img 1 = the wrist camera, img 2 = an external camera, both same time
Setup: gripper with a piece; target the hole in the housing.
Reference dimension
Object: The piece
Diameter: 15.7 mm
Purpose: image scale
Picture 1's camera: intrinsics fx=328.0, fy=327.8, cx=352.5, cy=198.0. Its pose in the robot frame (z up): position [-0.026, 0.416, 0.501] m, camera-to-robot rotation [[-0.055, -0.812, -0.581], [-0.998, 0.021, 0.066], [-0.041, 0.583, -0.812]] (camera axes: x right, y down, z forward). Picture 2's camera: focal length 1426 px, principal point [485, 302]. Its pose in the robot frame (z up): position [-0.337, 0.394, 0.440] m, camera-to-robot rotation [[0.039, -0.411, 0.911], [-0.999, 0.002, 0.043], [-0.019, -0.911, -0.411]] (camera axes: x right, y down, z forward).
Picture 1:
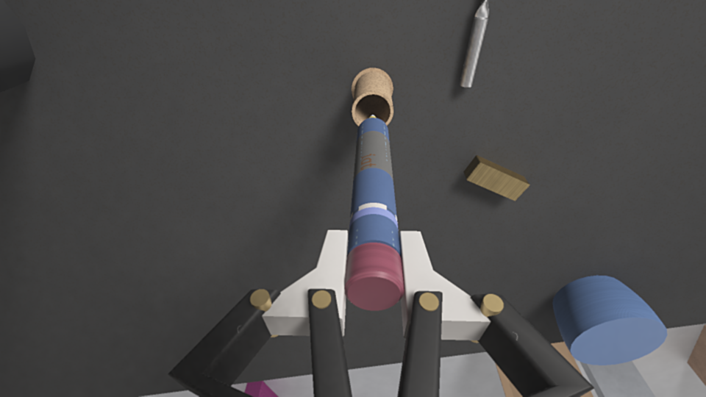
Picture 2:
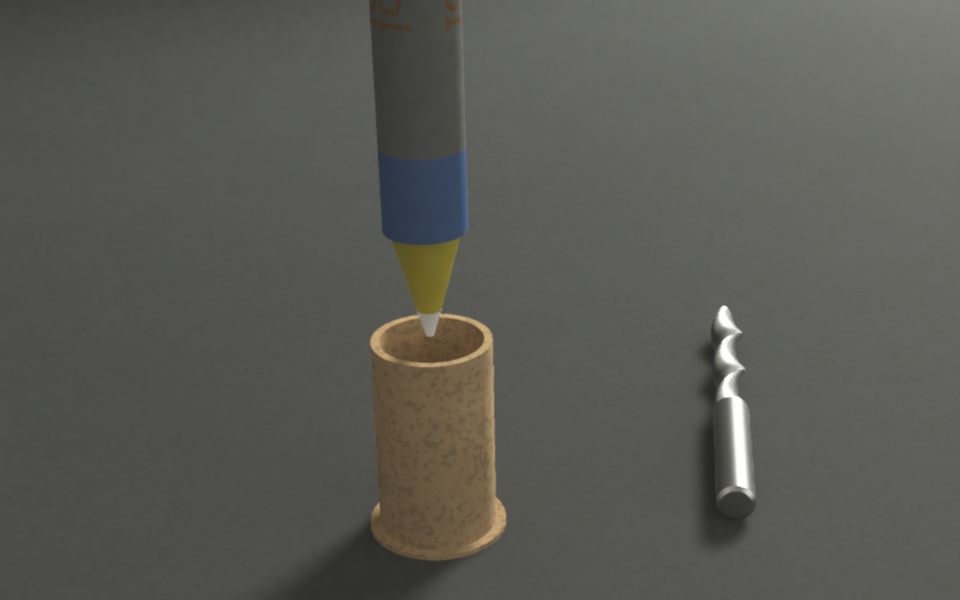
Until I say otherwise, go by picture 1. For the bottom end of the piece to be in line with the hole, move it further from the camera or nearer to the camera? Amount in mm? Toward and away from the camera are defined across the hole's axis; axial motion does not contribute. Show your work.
Picture 1: leading end at [372, 116], hole at [372, 112]
Picture 2: leading end at [430, 334], hole at [431, 339]
Let g be the gap along the axis, d the offset away from picture 1's camera, and s the offset to the right in picture 1
s ≈ -0.1 mm
In picture 1 it looks 2.4 mm out along the axis: 0.36 g + 0.93 d = 2.4
In picture 2 it looks 0.8 mm out along the axis: 0.9 g - 0.43 d - 0.04 s = 0.8
Solving: g = 1.8 mm, d = 1.9 mm
So: 1.9 mm nearer
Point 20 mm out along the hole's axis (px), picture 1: [372, 126]
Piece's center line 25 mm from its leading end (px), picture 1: [372, 135]
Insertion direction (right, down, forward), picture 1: [0.04, -0.58, 0.81]
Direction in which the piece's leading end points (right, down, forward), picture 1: [0.05, -0.58, 0.81]
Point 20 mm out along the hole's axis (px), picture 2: [427, 241]
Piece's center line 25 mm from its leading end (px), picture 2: [424, 210]
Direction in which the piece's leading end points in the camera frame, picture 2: [0.02, 0.91, 0.41]
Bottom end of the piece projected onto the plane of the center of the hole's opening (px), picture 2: [430, 343]
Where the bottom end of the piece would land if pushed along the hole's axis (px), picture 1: [372, 115]
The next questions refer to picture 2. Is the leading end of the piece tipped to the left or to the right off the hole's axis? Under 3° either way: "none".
none
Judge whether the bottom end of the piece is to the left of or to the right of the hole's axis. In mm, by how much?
0.3 mm left
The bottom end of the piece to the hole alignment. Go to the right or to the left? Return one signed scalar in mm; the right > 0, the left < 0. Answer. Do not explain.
0.3
